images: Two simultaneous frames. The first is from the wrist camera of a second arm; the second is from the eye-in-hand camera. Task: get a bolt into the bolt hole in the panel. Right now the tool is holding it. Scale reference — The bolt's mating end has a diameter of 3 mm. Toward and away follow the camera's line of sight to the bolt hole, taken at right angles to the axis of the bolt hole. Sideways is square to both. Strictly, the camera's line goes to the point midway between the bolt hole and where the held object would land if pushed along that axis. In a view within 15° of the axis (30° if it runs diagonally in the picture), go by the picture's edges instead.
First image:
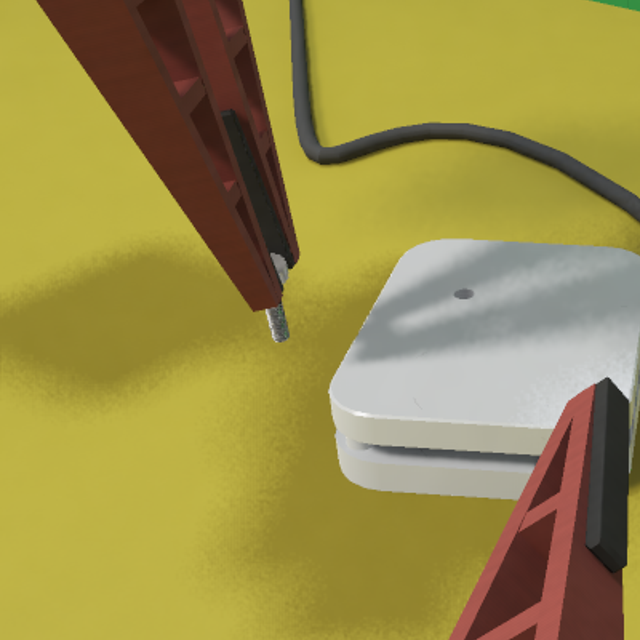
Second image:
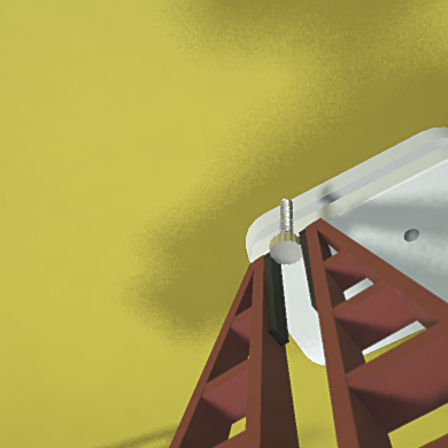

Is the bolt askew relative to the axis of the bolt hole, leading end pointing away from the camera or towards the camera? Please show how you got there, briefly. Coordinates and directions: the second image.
Leading end at [286, 203]
10 mm back along its center line: [286, 232]
If it were straight, that would be at [294, 228]
The difference has a component of 1.5 px away from the camera
At about 3.75 px/mm, that's 1.5 / 3.75 = 0.4 mm
Its back end leans asin(0.4 / 10) = 2° that way, so its leading end points towards the camera
Answer: Towards
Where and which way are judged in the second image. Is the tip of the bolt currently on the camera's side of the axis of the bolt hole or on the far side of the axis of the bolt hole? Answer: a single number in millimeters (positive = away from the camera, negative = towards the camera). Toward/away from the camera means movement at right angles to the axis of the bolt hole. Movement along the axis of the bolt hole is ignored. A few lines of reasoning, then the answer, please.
The second image: leading end at [286, 203], bolt hole at [411, 235]
The first image: leading end at [281, 336], bolt hole at [464, 294]
Let g be the gap along the axis, d the offset away from the second image's camera, and s the offset to the right in the second image
s ≈ -23.3 mm
In the second image it looks -20.3 mm out along the axis: 0.67 g + 0.74 d + 0.09 s = -20.3
In the first image it looks -5.5 mm out along the axis: 0.87 g - 0.13 d + 0.47 s = -5.5
Solving: g = 2.3 mm, d = -26.7 mm
Answer: -26.7
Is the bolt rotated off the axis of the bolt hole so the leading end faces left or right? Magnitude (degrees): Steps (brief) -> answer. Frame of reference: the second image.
Leading end at [286, 203]
10 mm back along its center line: [286, 232]
If it were straight, that would be at [294, 228]
The difference has a component of 9.6 px left
At about 4.64 px/mm, that's 9.6 / 4.64 = 2.1 mm
Its back end leans asin(2.1 / 10) = 12° that way, so its leading end points right
Answer: Right, 12°
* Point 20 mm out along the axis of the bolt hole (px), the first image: [457, 198]
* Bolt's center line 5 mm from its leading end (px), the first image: [276, 315]
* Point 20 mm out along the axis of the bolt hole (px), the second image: [442, 286]
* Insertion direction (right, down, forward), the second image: [-0.12, -0.60, 0.79]
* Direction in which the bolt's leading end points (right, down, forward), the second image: [0.04, -0.70, 0.71]
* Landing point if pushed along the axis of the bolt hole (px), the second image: [284, 198]
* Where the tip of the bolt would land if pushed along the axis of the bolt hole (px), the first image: [283, 347]
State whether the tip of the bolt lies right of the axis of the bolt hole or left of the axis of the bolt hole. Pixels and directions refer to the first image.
Left
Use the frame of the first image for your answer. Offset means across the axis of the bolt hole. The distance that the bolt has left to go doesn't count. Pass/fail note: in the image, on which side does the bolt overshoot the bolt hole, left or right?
Left
